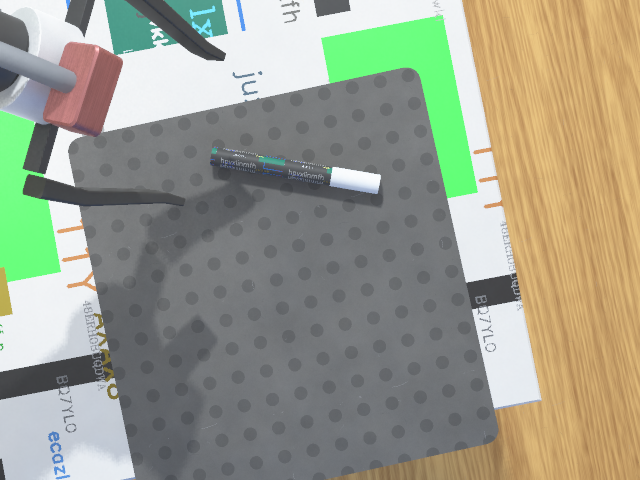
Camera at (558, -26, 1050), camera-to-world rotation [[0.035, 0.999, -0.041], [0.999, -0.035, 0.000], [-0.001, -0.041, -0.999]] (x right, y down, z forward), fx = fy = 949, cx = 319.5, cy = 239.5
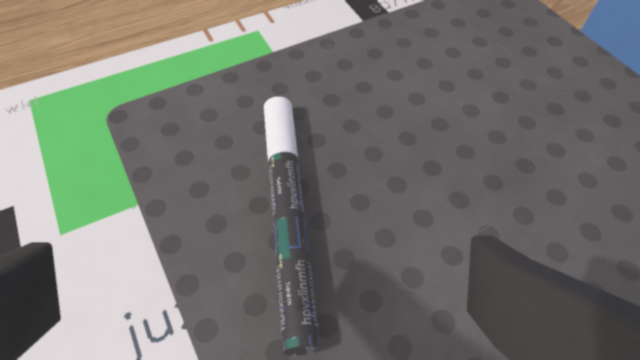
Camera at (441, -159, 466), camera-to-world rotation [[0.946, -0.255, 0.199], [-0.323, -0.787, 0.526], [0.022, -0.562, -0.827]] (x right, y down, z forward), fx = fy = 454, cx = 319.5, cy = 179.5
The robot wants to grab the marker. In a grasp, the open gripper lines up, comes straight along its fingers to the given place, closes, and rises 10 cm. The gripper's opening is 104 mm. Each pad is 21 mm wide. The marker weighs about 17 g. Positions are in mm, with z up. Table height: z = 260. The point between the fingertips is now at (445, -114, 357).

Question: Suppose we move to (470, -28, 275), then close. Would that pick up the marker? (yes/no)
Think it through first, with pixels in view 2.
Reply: Open fingertips: (180, 175) and (383, 173)
Their height above the table: 15 mm
Way in: clear.
The fingers overlap it by 12 mm from their tips.
Width at the pads: 15 mm
Once gripped, the pads press on it about 10° from head-on.
Weight: about 17 g
Center of mass: (287, 207)
The pads can hold that.
Answer: yes
